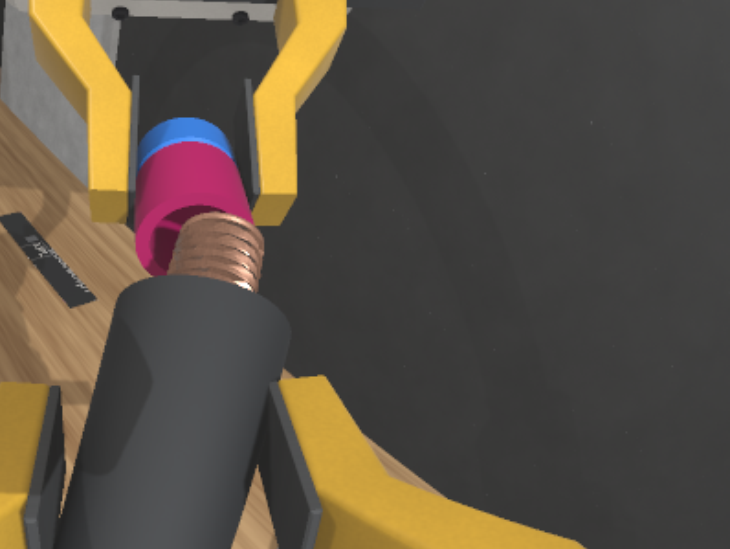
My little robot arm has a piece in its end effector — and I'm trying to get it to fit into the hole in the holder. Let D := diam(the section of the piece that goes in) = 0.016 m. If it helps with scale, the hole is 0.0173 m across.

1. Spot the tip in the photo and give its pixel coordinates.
[222, 238]

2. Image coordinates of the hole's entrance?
[196, 243]

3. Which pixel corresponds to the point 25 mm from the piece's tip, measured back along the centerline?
[194, 357]

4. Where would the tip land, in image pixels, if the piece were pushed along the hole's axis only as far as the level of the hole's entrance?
[220, 229]

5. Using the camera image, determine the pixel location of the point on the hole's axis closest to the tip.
[197, 252]

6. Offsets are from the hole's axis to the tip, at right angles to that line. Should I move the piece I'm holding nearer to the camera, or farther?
I should move it farther.

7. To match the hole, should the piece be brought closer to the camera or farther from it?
Farther

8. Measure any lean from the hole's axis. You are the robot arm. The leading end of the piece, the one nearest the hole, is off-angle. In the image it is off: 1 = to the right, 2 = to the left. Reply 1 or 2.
1

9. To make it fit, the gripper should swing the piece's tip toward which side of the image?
Left

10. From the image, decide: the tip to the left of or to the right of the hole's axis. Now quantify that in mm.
4.8 mm right

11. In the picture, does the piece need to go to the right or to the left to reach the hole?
It needs to go to the left.

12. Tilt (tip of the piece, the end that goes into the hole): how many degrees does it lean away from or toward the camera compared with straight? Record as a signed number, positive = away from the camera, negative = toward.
-13°
